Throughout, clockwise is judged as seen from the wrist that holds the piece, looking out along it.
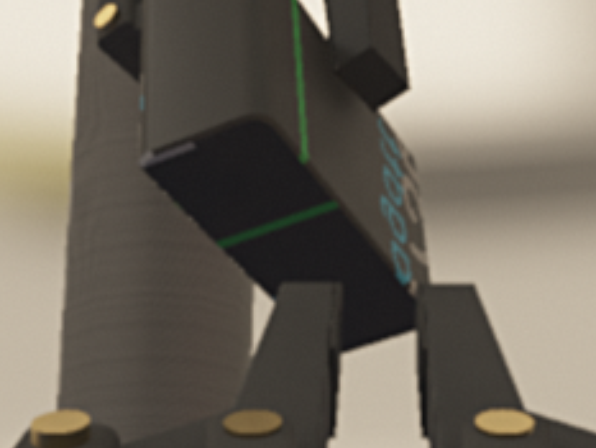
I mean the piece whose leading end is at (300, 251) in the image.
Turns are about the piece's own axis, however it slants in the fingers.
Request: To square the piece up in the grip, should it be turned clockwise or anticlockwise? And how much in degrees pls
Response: clockwise, 9.8 degrees
